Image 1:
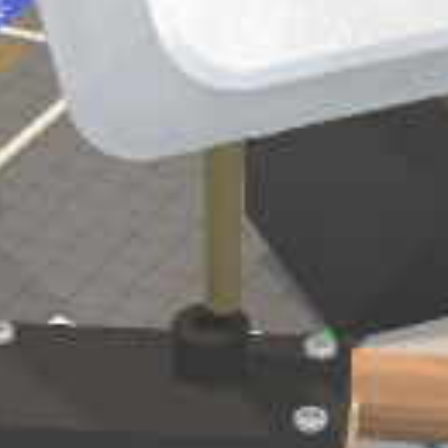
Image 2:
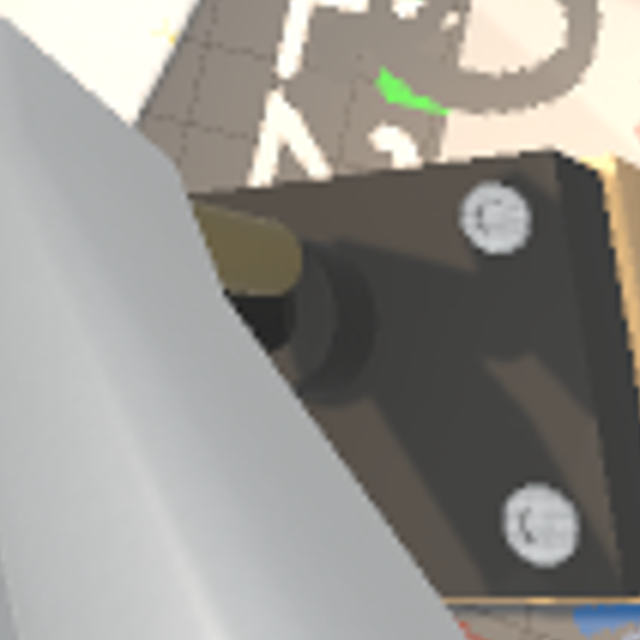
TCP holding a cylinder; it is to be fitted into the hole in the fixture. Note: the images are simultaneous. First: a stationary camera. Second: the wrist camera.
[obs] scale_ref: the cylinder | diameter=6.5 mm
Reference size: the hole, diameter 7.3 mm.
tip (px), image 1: (223, 308)
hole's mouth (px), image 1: (210, 321)
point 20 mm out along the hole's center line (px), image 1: (209, 222)
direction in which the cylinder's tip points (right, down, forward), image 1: [0.04, 0.81, 0.58]
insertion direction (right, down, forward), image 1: [0.04, 0.81, 0.58]
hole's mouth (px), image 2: (258, 311)
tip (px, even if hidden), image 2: (272, 259)
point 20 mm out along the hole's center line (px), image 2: (144, 295)
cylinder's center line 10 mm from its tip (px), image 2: (219, 249)
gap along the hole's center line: 0.1 mm
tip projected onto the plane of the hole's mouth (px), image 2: (273, 259)
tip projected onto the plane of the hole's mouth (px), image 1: (223, 309)
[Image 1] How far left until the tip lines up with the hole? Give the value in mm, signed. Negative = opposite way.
+2.3
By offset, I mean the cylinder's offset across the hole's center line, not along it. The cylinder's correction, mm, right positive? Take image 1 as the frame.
-2.3 mm
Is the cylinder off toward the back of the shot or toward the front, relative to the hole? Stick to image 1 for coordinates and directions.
Toward the back
